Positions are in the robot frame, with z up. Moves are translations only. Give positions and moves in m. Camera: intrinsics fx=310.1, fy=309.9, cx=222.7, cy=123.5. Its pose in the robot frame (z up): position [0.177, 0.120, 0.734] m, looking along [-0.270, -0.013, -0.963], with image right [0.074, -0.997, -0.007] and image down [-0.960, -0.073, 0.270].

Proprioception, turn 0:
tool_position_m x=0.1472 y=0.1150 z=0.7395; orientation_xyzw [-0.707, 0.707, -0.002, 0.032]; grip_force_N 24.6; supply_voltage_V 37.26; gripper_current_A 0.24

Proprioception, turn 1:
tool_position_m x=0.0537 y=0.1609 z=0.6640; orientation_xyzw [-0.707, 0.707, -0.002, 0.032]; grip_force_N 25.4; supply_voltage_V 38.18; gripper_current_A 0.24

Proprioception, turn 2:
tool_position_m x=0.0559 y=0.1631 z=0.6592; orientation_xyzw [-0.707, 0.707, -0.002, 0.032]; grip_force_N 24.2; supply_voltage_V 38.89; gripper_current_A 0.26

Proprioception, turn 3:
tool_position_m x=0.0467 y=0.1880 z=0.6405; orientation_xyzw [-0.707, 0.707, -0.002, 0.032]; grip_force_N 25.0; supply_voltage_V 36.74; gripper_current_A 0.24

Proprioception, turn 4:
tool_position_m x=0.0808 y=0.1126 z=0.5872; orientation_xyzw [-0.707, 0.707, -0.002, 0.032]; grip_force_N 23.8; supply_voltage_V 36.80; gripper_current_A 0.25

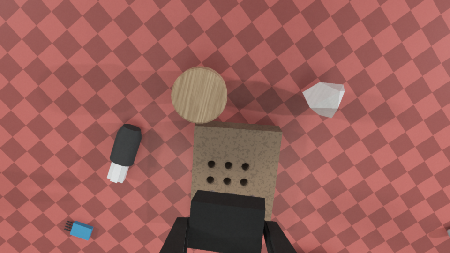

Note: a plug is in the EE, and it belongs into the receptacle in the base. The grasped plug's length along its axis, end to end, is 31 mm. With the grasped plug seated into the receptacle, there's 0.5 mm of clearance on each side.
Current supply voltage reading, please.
36.80 V
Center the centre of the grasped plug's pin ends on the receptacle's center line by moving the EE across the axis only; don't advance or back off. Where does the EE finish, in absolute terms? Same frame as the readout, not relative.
x=0.0844 y=0.1148 z=0.5872
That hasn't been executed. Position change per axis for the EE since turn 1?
x=0.0271 y=-0.0483 z=-0.0768
